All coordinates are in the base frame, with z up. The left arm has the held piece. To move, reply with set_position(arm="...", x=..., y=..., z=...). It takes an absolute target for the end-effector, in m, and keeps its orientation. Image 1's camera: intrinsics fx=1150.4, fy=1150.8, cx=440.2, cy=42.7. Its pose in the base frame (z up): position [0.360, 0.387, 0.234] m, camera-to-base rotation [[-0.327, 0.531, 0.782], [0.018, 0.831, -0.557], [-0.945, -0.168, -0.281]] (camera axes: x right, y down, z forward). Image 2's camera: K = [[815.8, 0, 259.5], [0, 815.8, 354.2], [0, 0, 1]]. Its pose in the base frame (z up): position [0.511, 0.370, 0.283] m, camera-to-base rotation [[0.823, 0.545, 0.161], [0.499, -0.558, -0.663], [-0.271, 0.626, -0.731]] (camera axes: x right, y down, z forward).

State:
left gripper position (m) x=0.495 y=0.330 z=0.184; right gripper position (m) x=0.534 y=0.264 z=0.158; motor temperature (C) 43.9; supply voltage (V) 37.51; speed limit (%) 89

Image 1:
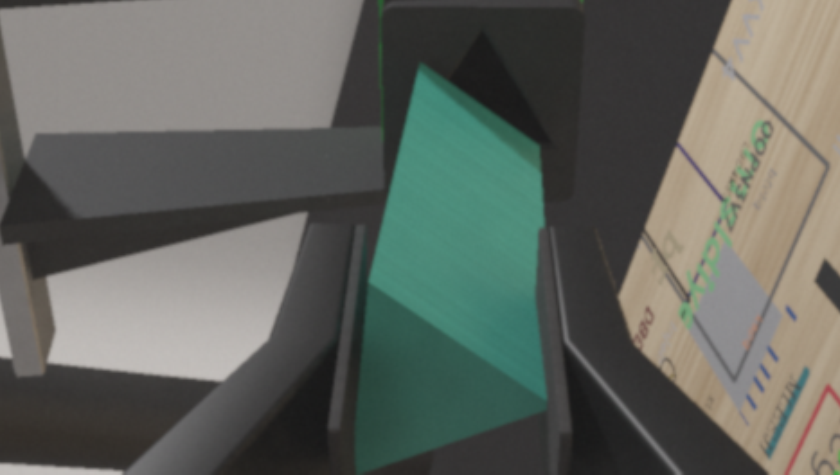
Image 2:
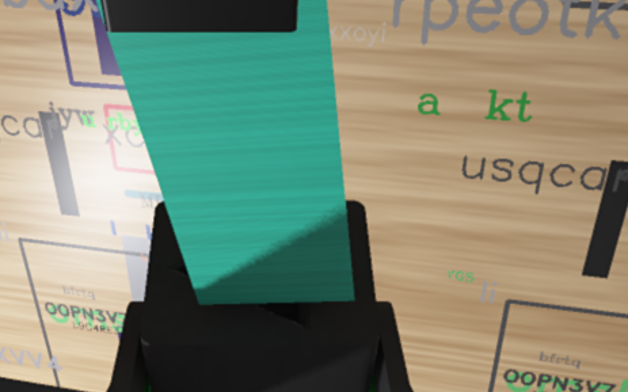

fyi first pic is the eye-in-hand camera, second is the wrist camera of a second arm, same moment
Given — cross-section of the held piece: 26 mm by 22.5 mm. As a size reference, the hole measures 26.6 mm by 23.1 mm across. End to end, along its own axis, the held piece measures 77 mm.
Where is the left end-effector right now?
x=0.495 y=0.330 z=0.184
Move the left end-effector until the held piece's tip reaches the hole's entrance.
set_position(arm="left", x=0.493, y=0.325, z=0.180)
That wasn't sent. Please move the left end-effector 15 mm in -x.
set_position(arm="left", x=0.480, y=0.330, z=0.184)
